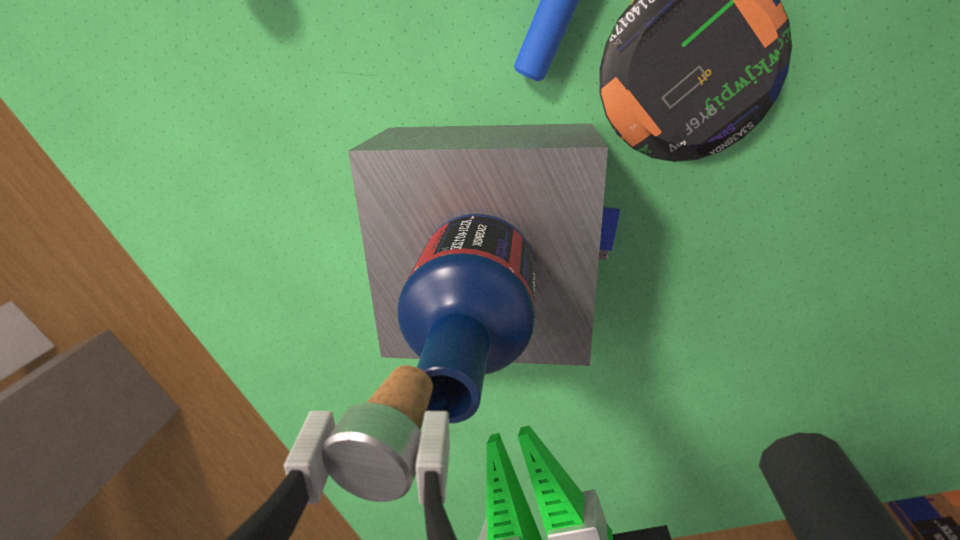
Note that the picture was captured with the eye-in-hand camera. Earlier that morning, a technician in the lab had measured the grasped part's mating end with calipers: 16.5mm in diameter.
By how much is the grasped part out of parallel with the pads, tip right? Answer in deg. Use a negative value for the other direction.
13
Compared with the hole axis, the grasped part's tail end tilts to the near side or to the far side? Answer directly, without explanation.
Far side
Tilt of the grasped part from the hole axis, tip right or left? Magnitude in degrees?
Right, 6°
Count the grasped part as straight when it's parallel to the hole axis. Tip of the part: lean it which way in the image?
Left
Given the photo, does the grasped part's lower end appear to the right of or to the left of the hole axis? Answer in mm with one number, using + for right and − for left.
-10.7
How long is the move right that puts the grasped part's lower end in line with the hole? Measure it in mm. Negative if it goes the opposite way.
10.7
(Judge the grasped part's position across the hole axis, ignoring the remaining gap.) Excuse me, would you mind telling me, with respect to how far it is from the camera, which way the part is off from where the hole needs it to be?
Too near the camera
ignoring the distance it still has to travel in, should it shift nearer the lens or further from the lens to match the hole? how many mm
further from the lens, 7.2 mm
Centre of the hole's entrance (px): (444, 397)
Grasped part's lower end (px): (411, 382)
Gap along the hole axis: 5.9 mm
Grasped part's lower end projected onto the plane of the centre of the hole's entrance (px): (416, 369)
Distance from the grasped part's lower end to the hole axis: 12.9 mm
